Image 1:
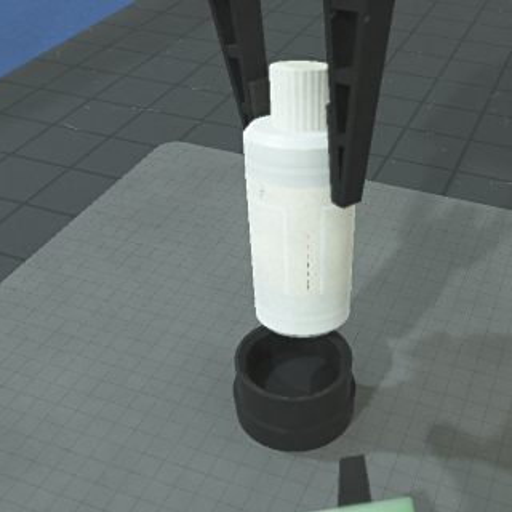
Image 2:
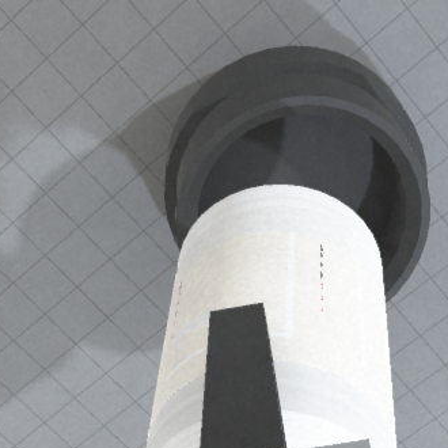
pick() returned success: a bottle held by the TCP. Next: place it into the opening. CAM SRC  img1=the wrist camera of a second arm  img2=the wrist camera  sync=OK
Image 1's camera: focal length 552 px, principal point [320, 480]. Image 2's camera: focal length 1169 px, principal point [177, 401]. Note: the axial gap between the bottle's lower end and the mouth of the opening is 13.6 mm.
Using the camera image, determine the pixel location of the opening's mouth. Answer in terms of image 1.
[293, 357]
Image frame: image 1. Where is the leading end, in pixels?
[302, 316]
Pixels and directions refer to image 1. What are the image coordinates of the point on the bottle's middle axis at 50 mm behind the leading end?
[301, 137]
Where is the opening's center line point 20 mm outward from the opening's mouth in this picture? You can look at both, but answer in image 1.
[292, 308]
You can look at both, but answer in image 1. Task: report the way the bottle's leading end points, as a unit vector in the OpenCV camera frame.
[-0.01, 0.72, 0.70]
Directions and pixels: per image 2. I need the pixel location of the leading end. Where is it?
[279, 267]
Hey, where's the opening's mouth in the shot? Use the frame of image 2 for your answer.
[302, 222]
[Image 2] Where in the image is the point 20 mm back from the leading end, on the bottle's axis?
[275, 348]
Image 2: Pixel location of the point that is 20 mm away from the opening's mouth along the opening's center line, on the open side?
[315, 272]
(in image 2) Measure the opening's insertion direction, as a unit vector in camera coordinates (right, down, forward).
[0.00, -0.49, 0.87]
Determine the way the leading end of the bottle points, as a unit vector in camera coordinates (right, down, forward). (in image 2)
[0.09, -0.63, 0.77]
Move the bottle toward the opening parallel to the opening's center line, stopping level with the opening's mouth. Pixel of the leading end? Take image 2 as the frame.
[273, 233]
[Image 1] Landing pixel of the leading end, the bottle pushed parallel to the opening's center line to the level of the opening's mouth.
[303, 349]
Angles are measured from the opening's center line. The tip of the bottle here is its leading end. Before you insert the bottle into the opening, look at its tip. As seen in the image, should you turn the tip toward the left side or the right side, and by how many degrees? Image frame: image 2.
The left side, 7 degrees
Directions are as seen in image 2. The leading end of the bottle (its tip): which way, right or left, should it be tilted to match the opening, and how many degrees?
Left, 7°
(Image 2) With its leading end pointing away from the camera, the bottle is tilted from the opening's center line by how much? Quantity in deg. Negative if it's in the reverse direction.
-8
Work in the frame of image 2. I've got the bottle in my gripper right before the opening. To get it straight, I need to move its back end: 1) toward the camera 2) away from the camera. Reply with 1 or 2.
1
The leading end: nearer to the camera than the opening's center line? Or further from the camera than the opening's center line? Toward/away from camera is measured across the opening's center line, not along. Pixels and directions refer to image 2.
Further
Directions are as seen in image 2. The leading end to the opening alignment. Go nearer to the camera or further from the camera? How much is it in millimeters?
Nearer, 1 mm
